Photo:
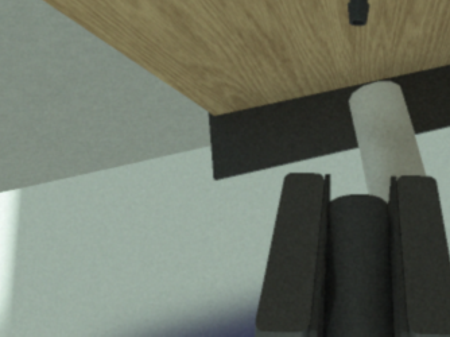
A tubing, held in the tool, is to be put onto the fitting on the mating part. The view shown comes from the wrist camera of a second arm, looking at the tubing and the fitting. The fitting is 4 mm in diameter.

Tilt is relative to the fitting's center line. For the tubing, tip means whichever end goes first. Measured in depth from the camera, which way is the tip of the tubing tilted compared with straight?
Away from the camera

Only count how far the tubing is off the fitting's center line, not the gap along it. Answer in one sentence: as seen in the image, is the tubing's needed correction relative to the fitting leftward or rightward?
Its needed correction is leftward.

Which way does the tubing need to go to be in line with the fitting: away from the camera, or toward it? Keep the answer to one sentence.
It needs to go toward the camera.

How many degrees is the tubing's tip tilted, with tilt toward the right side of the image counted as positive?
-2.1°
